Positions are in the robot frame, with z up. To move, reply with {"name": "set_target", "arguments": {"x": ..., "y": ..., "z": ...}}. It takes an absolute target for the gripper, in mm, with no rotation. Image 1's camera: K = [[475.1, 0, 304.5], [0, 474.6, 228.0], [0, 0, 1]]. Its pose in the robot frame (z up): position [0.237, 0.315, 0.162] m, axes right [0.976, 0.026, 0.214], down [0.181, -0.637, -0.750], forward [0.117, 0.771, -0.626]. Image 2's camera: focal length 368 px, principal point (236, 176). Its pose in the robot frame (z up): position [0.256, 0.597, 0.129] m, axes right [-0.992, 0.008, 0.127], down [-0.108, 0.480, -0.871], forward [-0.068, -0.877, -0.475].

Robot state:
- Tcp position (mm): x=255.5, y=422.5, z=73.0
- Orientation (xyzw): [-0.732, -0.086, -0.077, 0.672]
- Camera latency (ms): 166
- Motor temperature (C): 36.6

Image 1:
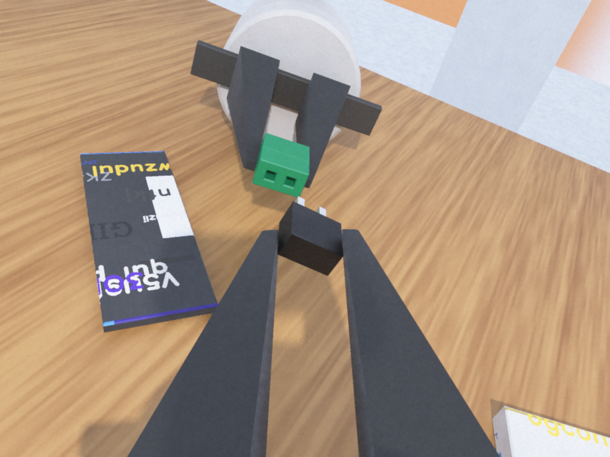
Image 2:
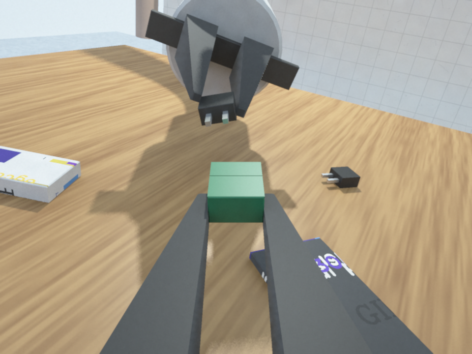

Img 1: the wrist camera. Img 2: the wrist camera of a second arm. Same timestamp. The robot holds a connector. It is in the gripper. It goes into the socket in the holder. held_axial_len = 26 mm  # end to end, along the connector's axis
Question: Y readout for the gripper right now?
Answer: 422.5 mm
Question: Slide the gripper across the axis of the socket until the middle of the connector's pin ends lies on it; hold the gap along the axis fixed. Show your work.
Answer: Now at x=255.5, y=422.5, z=73.0
Move by x=-9.9, y=-0.6, z=-8.6
x: 255.5 - 9.9 = 245.6
y: 422.5 - 0.6 = 421.9
z: 73.0 - 8.6 = 64.4
So: {"name": "set_target", "arguments": {"x": 245.6, "y": 421.9, "z": 64.4}}
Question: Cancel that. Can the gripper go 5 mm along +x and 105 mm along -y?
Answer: {"name": "set_target", "arguments": {"x": 260.5, "y": 317.5, "z": 73.0}}
